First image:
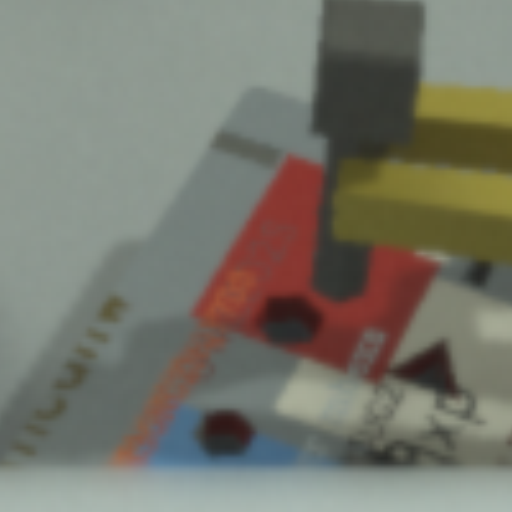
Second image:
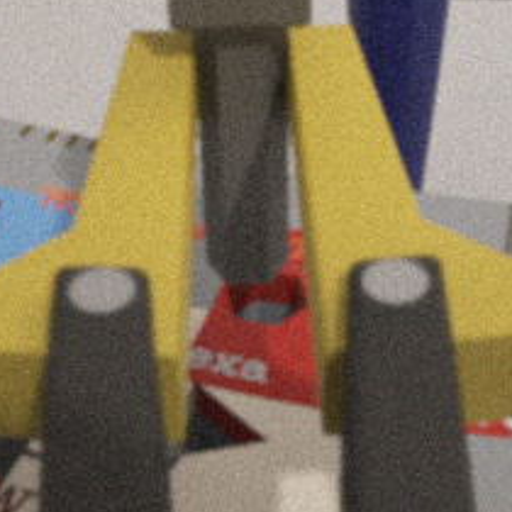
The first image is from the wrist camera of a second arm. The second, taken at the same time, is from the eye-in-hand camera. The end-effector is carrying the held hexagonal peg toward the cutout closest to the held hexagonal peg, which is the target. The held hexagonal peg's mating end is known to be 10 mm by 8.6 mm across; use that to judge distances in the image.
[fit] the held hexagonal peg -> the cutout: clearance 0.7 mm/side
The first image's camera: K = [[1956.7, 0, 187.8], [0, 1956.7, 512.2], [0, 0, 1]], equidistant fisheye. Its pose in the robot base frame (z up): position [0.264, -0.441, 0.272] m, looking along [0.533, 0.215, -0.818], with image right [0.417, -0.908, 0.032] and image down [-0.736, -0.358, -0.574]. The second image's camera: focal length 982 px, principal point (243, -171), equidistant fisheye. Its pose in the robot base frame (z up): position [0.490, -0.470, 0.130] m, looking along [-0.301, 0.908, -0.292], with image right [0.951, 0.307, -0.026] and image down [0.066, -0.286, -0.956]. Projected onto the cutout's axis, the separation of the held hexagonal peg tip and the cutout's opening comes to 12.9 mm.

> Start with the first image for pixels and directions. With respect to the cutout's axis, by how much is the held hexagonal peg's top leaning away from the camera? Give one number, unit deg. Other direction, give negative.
0
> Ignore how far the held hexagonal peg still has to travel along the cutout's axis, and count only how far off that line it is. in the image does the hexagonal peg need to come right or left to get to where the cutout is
left
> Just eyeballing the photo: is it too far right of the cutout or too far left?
It's too far right.
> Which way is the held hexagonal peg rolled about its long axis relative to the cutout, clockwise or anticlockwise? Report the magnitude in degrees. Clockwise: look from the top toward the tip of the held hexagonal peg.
anticlockwise, 19°
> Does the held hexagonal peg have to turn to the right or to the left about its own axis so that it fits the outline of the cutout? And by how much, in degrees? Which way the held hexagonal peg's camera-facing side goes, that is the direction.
left, 19°
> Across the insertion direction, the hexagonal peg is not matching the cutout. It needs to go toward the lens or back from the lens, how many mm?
Back from the lens, 2.1 mm.
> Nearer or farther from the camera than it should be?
nearer
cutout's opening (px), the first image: (289, 318)
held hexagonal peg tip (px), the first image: (338, 280)
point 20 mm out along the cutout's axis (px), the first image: (298, 233)
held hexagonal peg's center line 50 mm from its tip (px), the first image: (371, 37)
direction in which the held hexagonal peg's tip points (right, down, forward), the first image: [-0.03, 0.57, 0.82]
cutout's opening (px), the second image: (266, 295)
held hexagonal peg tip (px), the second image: (247, 260)
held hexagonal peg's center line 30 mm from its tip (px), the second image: (241, 51)
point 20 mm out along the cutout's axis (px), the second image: (264, 181)
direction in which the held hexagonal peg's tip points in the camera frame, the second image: [0.03, 0.96, 0.29]
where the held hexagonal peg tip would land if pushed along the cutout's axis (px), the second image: (250, 331)
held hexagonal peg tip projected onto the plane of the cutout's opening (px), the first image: (331, 334)
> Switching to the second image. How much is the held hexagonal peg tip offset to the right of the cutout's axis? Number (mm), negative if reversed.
-2.3
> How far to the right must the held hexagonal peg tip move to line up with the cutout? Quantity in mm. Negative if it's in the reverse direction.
2.3
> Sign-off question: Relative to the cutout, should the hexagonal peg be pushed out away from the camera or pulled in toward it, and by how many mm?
Out away from the camera, 7.0 mm
